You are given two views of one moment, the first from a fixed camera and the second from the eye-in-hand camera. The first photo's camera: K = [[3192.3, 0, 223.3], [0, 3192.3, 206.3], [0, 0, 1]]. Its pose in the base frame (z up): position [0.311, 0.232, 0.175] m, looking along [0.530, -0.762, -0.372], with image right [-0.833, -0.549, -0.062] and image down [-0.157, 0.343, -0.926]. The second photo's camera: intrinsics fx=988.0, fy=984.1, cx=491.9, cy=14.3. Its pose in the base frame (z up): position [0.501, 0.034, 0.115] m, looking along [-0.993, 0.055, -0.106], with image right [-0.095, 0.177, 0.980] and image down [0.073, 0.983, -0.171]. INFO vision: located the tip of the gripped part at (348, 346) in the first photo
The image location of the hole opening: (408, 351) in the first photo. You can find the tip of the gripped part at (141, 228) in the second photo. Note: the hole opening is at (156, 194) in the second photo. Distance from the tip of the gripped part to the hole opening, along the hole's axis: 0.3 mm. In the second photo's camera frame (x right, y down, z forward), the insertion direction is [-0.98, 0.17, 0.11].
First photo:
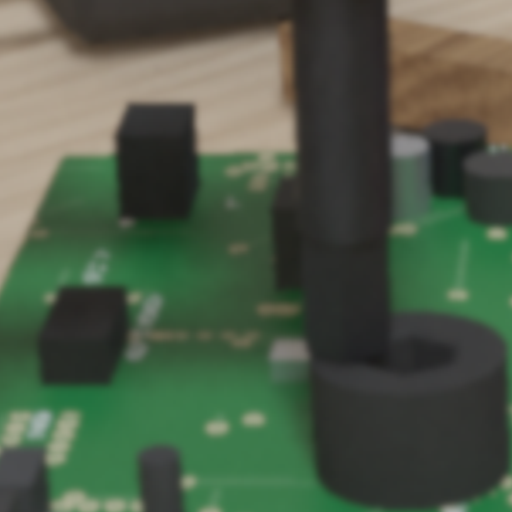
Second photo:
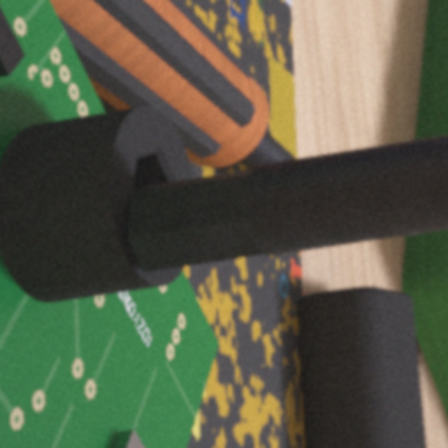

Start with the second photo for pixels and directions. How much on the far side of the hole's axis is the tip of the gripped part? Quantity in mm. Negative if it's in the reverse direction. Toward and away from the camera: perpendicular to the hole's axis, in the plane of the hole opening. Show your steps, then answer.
The second photo: tip at (141, 228), hole at (156, 194)
The first photo: tip at (348, 346), hole at (408, 351)
Let g be the gap along the axis, d the offset away from the second photo's camera, and s the offset downward in the second photo
s ≈ 2.5 mm
In the second photo it looks -1.4 mm out along the axis: 0.9 g + 0.44 d - 0.01 s = -1.4
In the first photo it looks -4.4 mm across the axis (right is positive): 0.73 d - 0.68 s = -4.4
Solving: g = 0.3 mm, d = -3.7 mm
=> -3.7
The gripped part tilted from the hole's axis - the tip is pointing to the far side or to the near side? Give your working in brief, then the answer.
If it were straight, the gripped part would be seen about 63° from end-on
It's seen about 65° from end-on
Its tail end leans 65 - 63 = 2° to the far side, so its tip points to the near side
=> Near side
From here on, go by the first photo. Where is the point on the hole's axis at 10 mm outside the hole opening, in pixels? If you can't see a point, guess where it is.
(402, 226)
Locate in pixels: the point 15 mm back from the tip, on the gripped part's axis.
(343, 160)
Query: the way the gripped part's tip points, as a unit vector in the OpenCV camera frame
[0.04, 0.92, 0.40]
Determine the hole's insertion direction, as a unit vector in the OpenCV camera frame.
[0.06, 0.93, 0.37]
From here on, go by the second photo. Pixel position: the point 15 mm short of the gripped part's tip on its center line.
(327, 200)
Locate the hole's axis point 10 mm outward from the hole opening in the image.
(272, 176)
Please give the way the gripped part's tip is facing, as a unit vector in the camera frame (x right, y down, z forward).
[-0.98, 0.16, 0.07]
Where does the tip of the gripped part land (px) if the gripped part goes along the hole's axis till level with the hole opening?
(138, 229)
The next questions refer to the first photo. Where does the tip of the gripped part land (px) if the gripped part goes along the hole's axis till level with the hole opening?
(348, 350)
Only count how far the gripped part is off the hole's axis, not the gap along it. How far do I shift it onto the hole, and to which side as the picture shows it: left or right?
4.4 mm to the right
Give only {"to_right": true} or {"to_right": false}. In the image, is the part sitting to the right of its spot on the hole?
{"to_right": false}
